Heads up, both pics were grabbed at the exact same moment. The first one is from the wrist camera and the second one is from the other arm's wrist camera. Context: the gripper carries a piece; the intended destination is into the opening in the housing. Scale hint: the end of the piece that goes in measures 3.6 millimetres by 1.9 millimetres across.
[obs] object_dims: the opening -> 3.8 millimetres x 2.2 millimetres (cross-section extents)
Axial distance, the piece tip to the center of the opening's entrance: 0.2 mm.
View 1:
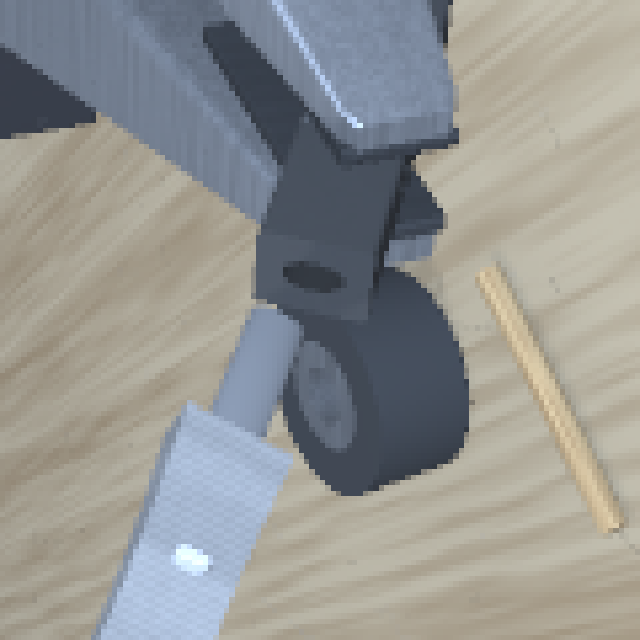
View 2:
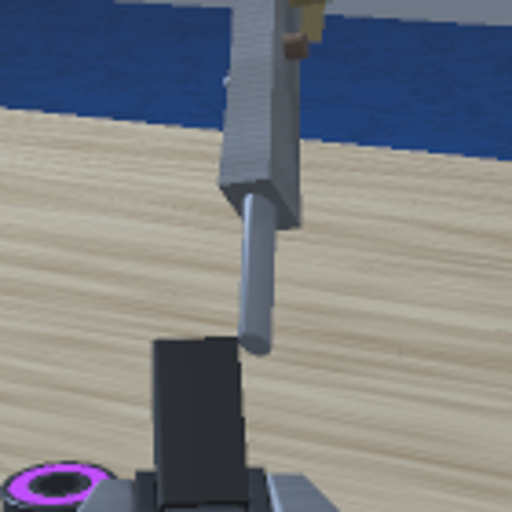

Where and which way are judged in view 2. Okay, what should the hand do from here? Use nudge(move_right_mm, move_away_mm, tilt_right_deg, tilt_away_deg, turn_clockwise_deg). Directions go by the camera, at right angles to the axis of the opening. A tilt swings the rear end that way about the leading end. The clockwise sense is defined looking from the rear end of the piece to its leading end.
nudge(-4.0, 1.6, -6, 2, -21)
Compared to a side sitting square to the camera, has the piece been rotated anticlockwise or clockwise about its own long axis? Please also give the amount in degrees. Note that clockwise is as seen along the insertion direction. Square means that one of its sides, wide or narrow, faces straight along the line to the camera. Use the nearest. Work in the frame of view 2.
Can't tell exactly from this view: somewhere between 47 deg clockwise and 16 deg clockwise. A closer look or another angle would help.
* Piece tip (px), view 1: (277, 321)
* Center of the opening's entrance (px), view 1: (312, 277)
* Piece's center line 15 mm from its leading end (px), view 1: (204, 509)
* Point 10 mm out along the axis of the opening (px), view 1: (275, 389)
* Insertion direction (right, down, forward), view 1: [0.31, -0.61, 0.73]
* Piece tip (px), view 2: (254, 345)
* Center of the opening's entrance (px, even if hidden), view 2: (194, 363)
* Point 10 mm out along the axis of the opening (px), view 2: (187, 230)
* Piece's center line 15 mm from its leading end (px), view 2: (262, 143)
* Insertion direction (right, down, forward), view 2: [0.04, 0.83, -0.55]
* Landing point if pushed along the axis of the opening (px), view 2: (255, 348)
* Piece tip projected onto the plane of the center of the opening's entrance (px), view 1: (278, 318)
